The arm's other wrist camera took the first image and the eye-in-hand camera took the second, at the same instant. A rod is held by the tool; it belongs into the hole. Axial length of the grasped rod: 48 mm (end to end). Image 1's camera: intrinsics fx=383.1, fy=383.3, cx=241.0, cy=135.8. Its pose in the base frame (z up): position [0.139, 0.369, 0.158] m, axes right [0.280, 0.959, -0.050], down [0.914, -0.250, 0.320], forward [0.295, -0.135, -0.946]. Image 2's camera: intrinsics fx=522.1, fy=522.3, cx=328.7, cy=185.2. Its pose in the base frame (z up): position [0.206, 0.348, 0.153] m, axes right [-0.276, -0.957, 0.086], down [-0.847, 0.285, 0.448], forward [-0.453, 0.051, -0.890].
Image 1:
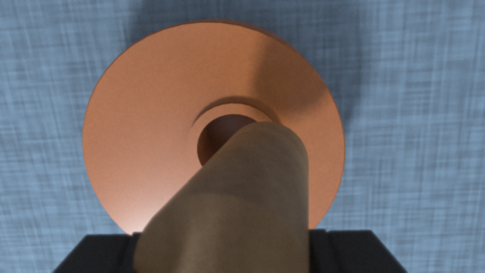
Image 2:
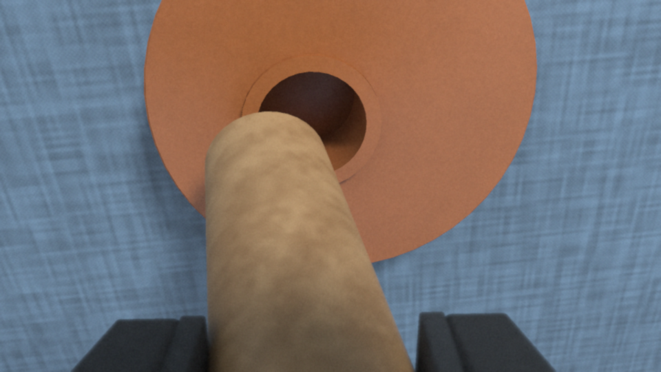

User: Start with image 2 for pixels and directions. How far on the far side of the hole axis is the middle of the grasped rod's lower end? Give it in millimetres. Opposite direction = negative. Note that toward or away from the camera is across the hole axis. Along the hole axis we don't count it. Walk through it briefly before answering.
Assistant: Image 2: tip at (267, 167), hole at (312, 126)
Image 1: tip at (265, 163), hole at (234, 150)
Let g be the gap along the axis, d the offset away from image 2's camera, and s the offset to the right in image 2
s ≈ -8.2 mm
In image 2 it looks 5.4 mm out along the axis: 0.35 g + 0.93 d + 0.11 s = 5.4
In image 1 it looks 1.5 mm out along the axis: 0.36 g - 0.91 d + 0.18 s = 1.5
Solving: g = 13.0 mm, d = 1.9 mm
Answer: +1.9

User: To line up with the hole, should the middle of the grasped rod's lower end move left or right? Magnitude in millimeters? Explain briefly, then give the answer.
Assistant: Tip at (267, 167), hole at (312, 126)
Gap along the axis ≈ 13.0 mm
Pushed straight in, it lands at (268, 137)
Its miss has a component of 44.2 px left
Scale that way ≈ 5.43 px/mm
Offset = 44.2 / 5.43 = 8.1 mm
Answer: Right, 8.1 mm

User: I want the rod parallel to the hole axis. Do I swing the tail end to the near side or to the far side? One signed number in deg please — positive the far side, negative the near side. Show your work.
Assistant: If it were straight, the rod would be seen about 25° from end-on
It's seen about 32° from end-on
Its tail end leans 32 - 25 = 7° to the far side, so its tip points to the near side
Answer: -7

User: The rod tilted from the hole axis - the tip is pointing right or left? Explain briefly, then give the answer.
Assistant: Tip at (267, 167)
30 mm back along its center line: (294, 301)
If it were straight, that would be at (261, 279)
The difference has a component of 31.3 px right
At about 8.83 px/mm, that's 31.3 / 8.83 = 3.5 mm
Its tail end leans asin(3.5 / 30) = 7° that way, so its tip points left
Answer: Left
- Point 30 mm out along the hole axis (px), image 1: (224, 205)
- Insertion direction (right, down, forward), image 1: [0.05, -0.32, 0.95]
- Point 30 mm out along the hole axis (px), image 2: (324, 204)
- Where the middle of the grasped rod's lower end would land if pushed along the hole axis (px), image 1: (265, 144)

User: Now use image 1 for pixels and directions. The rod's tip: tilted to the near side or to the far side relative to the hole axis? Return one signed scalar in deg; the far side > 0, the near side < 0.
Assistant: +7

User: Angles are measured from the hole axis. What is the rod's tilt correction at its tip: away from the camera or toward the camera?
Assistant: The tip needs 7° toward the camera.
